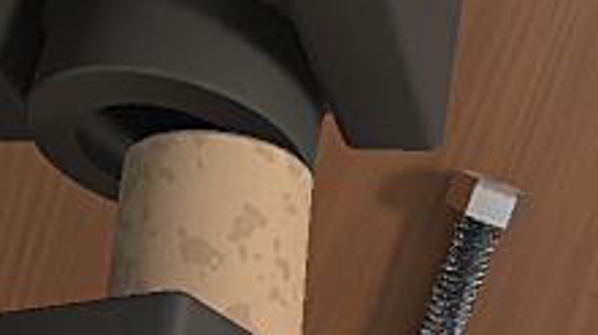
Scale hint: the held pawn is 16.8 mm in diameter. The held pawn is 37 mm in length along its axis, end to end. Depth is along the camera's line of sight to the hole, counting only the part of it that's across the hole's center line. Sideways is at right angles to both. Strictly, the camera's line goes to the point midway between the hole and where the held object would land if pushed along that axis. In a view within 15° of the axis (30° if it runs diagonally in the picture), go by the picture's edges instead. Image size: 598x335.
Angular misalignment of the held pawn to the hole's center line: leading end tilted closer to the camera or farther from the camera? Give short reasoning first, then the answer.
Leading end at (218, 167)
10 mm back along its center line: (207, 278)
If it were straight, that would be at (196, 272)
The difference has a component of 4.2 px farther from the camera
At about 4.46 px/mm, that's 4.2 / 4.46 = 0.9 mm
Its rear end leans asin(0.9 / 10) = 5° that way, so its leading end points closer to the camera
Final answer: Closer

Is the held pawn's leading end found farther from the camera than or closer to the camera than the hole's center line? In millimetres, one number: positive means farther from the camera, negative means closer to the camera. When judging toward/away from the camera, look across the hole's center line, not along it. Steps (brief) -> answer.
Leading end at (218, 167), hole at (165, 155)
Gap along the axis ≈ 3.4 mm
Pushed straight in, it lands at (226, 133)
Its miss has a component of 35.4 px closer to the camera
Scale that way ≈ 5.19 px/mm
Offset = 35.4 / 5.19 = 6.8 mm
Final answer: -6.8

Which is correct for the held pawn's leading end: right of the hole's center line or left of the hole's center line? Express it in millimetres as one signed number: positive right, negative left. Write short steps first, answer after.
Leading end at (218, 167), hole at (165, 155)
Gap along the axis ≈ 3.4 mm
Pushed straight in, it lands at (226, 133)
Its miss has a component of 54.3 px right
Scale that way ≈ 10.77 px/mm
Offset = 54.3 / 10.77 = 5.0 mm
Final answer: 5.0
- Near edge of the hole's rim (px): (174, 109)
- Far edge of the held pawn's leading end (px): (209, 197)
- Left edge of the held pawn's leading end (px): (130, 154)
